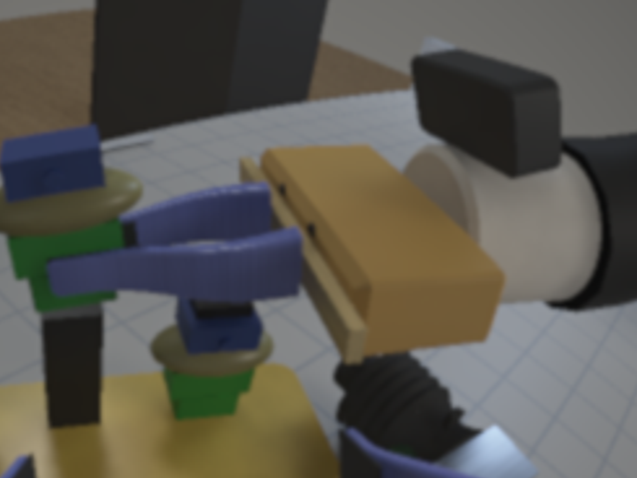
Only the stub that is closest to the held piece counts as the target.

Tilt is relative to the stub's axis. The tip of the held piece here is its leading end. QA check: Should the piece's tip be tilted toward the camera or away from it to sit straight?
The tip should be tilted 4° away from the camera.

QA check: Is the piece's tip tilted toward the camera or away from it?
The tip is tilted 4° toward the camera.

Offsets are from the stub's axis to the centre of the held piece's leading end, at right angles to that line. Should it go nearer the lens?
No

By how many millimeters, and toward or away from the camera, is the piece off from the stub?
9.3 mm toward the camera.

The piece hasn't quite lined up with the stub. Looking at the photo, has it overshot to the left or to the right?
It has overshot to the right.

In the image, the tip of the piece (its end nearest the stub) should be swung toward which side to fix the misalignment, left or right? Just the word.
left

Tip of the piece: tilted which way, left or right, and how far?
8° to the right

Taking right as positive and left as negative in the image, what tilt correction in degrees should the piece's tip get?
-8°
